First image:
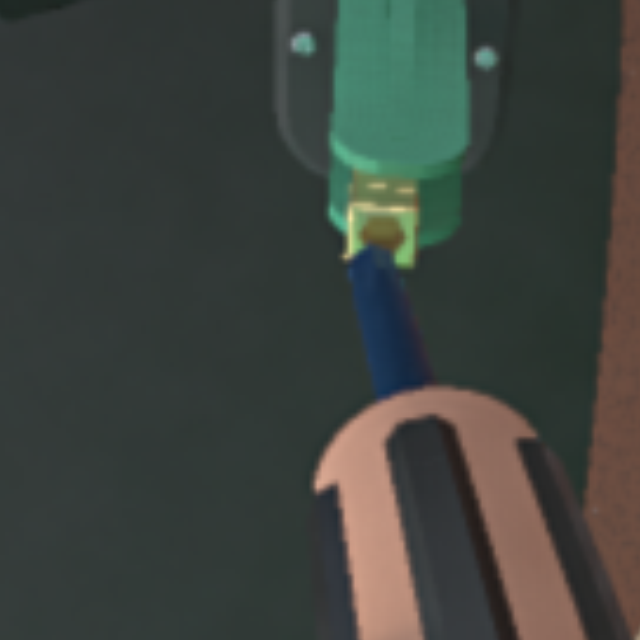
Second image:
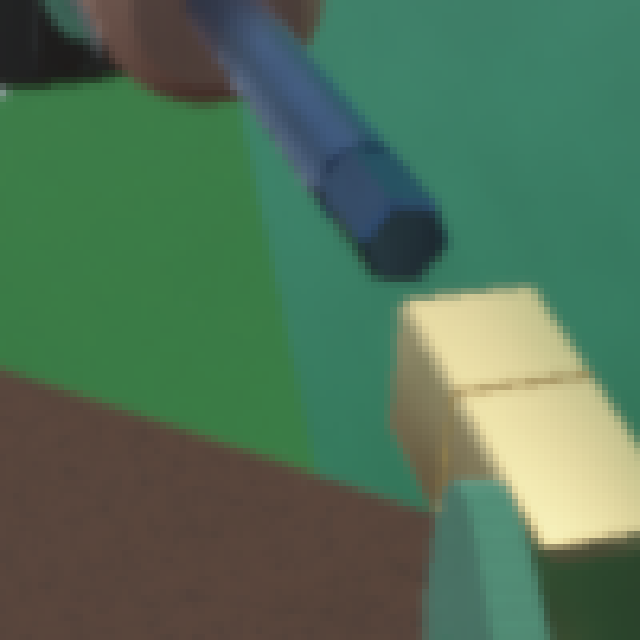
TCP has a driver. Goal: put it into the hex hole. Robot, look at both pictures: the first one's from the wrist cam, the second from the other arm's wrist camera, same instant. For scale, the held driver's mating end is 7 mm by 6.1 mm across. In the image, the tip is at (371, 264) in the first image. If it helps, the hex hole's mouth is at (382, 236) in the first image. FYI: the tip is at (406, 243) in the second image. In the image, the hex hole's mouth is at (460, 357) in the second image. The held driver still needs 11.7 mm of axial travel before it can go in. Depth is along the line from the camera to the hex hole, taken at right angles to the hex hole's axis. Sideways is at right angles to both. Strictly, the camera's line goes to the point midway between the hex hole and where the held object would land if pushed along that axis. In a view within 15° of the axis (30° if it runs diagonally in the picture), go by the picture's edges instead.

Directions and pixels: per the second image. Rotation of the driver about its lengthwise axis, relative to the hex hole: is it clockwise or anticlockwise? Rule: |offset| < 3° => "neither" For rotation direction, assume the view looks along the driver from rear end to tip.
clockwise

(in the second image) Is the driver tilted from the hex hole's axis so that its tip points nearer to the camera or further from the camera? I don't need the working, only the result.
nearer

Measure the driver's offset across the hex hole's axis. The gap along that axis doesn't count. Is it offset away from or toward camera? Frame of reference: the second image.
Toward

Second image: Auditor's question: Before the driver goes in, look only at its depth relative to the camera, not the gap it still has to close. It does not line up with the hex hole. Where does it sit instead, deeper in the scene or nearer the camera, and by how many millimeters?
Nearer the camera, 1 mm

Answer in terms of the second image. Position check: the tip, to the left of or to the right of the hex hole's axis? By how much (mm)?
right, 1 mm

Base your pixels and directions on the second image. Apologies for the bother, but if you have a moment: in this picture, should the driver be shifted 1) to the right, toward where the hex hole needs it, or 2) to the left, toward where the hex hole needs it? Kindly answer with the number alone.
2
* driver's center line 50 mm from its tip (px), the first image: (420, 442)
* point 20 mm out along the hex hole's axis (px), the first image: (381, 286)
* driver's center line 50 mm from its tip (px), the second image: (236, 25)
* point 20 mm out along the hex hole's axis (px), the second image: (367, 201)
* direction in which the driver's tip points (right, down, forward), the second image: [0.21, 0.54, -0.81]
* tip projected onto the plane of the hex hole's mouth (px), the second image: (464, 339)
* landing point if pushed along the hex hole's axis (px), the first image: (373, 236)

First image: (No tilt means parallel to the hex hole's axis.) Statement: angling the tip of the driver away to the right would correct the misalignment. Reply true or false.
true
